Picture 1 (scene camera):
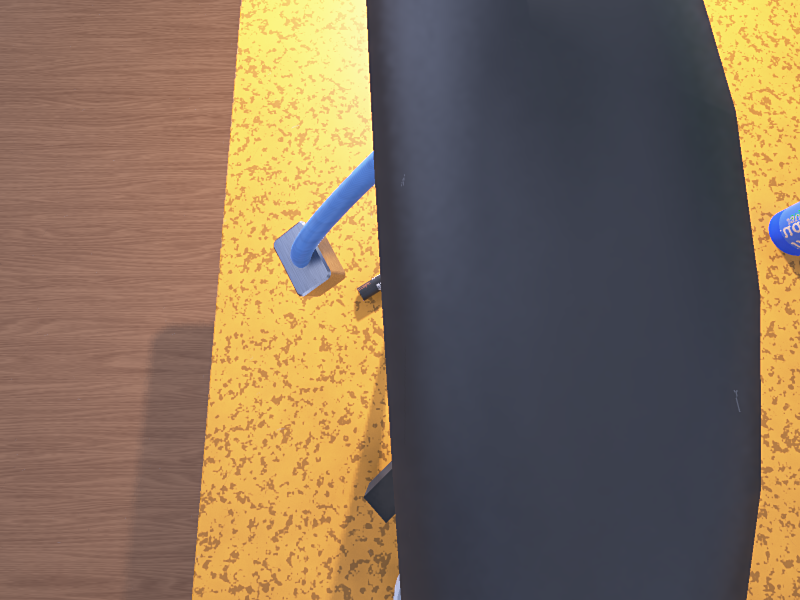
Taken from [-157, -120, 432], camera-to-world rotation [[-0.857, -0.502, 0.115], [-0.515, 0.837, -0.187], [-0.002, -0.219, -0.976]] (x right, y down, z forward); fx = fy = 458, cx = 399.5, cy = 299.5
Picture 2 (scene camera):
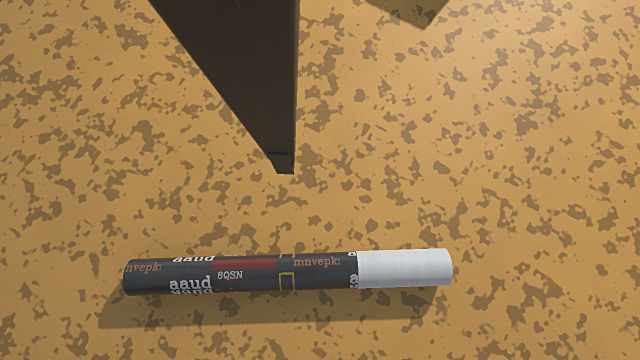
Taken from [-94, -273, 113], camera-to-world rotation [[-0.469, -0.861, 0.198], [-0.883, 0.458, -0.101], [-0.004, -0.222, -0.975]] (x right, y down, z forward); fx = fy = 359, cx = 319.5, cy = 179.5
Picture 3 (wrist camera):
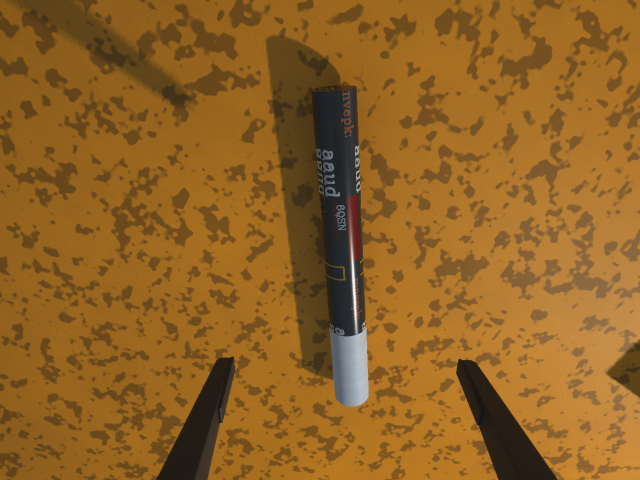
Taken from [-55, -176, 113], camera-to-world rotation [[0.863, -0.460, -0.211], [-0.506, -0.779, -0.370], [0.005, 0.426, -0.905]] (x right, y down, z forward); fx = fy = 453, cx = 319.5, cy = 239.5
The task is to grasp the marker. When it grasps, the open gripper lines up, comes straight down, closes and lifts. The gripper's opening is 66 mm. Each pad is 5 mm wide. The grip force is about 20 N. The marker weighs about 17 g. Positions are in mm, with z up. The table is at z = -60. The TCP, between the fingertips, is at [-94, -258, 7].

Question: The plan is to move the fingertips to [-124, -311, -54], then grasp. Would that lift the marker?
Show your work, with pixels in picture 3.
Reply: Open fingertips: [268, 377] and [406, 378]
Their height above the table: 6 mm
Way in: clear.
The fingers overlap it by 10 mm from their tips.
Width at the pads: 16 mm
Once gripped, the pads press on it head-on.
Weight: about 17 g
Center of mass: [344, 266], 62 mm horizontally from the middle of where it's gripped
The pads can hold that.
Answer: Yes.
